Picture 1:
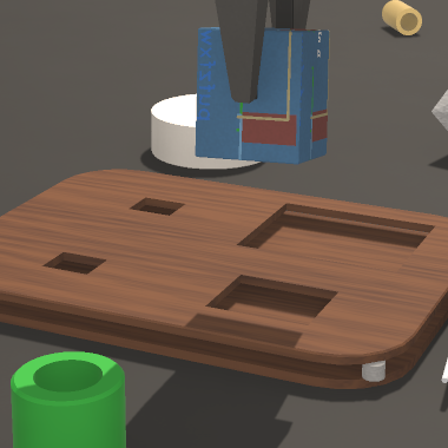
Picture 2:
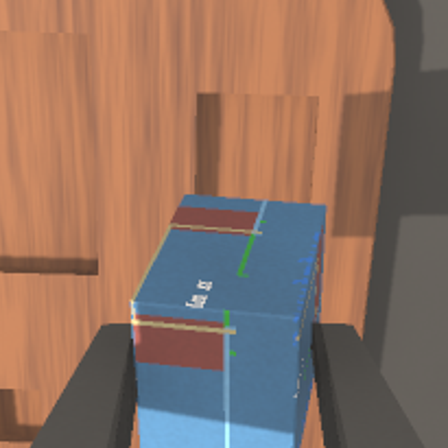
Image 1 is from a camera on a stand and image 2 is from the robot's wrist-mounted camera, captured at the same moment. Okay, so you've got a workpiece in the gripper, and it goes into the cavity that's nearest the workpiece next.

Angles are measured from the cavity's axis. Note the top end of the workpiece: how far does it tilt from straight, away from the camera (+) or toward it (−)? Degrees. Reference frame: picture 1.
11°
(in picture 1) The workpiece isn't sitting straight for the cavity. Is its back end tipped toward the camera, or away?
Away
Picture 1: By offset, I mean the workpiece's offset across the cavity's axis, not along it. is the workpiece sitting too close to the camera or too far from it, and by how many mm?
too far from the camera, 2 mm
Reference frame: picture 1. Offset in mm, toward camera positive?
-2 mm
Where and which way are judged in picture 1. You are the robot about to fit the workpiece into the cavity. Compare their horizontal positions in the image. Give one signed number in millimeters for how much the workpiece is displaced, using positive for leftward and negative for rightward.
+3 mm
